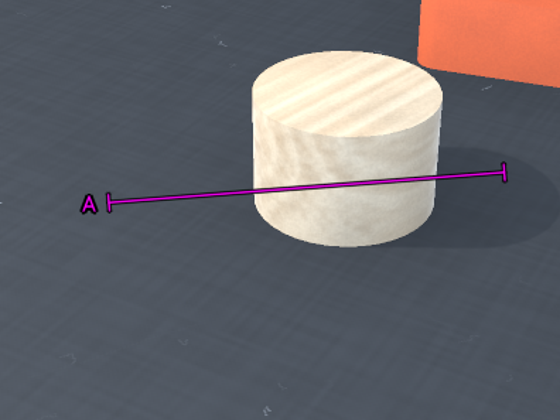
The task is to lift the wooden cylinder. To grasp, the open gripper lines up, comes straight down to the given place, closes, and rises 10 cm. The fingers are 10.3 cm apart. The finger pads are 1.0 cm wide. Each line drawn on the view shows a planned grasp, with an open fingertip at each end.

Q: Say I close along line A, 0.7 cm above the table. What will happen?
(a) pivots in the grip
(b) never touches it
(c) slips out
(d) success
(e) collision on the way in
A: d
